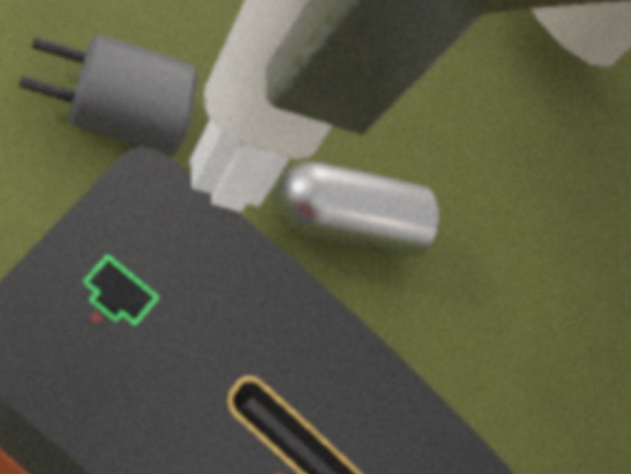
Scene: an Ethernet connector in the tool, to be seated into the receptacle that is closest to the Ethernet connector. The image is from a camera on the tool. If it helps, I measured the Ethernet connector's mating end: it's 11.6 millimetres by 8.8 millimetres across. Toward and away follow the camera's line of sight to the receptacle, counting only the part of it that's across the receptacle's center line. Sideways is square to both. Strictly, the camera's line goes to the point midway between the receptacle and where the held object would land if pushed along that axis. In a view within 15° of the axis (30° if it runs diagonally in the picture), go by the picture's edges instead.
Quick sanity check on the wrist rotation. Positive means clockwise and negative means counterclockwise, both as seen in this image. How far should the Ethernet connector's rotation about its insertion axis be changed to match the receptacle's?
31°
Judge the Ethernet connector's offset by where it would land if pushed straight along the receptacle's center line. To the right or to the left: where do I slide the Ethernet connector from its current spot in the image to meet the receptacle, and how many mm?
To the left, 5 mm
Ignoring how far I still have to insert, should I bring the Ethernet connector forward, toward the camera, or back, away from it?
I should bring it forward.
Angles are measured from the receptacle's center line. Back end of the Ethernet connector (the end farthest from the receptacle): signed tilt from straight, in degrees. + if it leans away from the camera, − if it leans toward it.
9°
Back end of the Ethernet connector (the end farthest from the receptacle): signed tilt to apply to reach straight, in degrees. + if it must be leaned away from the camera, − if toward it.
-9°
